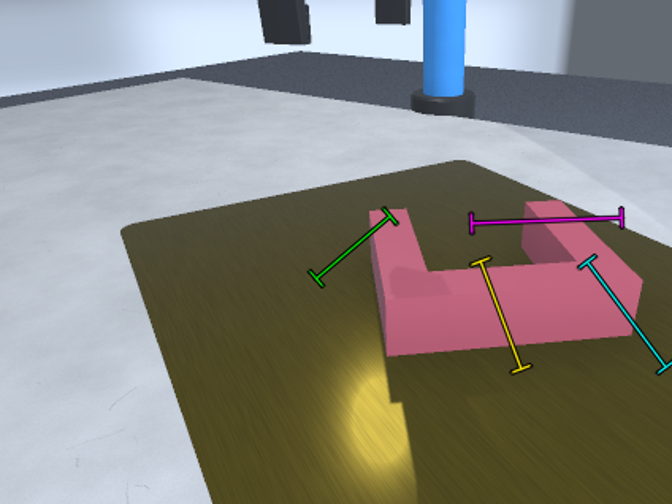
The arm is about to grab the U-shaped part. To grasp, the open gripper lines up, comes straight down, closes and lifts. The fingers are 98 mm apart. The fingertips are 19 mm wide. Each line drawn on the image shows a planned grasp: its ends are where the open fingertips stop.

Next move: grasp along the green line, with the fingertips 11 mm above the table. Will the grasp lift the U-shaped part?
No
